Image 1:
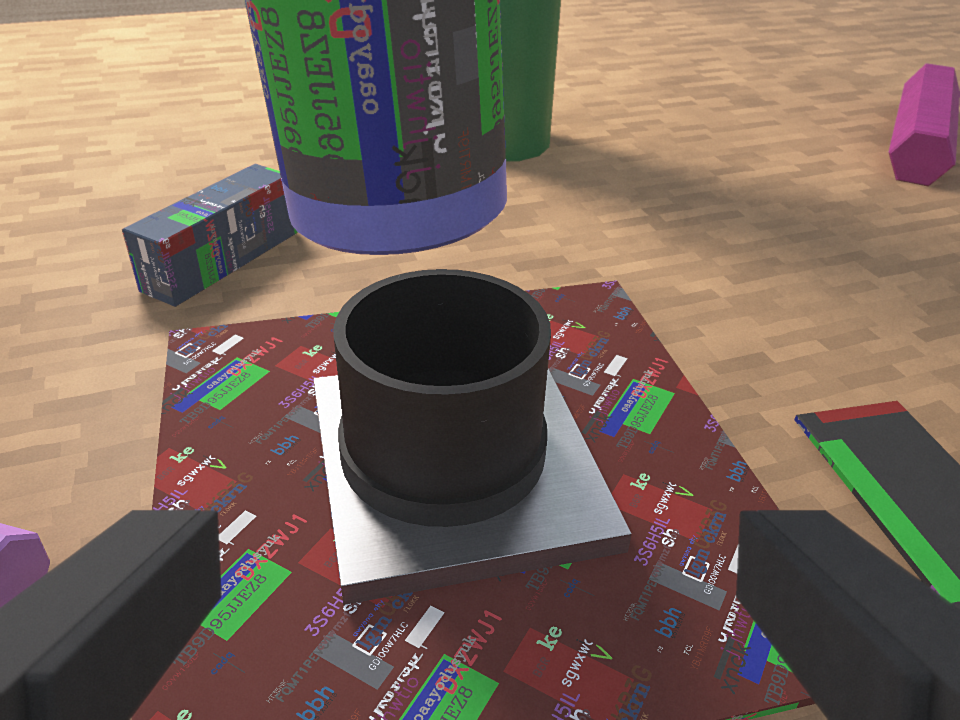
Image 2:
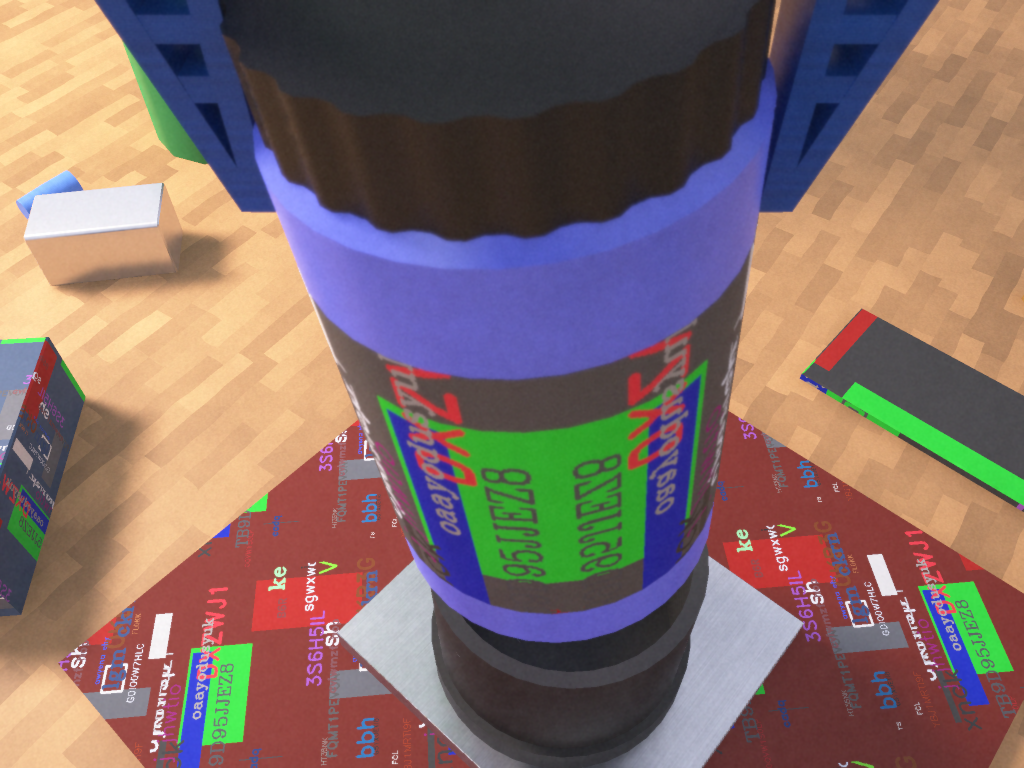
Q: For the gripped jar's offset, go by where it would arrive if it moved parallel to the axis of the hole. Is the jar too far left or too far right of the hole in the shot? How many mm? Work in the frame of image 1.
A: Left, 11.0 mm
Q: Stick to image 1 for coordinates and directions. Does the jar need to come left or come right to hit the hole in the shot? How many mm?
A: Right, 11.0 mm
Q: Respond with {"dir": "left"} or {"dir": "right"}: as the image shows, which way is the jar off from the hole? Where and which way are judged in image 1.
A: {"dir": "left"}
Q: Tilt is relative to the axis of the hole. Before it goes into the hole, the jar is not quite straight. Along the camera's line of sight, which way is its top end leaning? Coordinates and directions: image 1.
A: Away from the camera
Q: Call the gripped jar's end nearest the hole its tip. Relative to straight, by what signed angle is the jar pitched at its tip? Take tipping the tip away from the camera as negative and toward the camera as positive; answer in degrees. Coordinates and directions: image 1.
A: +3.1°
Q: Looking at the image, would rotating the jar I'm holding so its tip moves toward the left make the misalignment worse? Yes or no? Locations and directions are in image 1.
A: No
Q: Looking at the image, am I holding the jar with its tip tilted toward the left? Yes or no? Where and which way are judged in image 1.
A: No
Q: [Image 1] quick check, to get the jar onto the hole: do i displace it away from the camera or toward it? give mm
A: away from the camera, 6.9 mm
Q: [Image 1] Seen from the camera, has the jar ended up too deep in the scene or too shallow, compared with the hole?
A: Too shallow
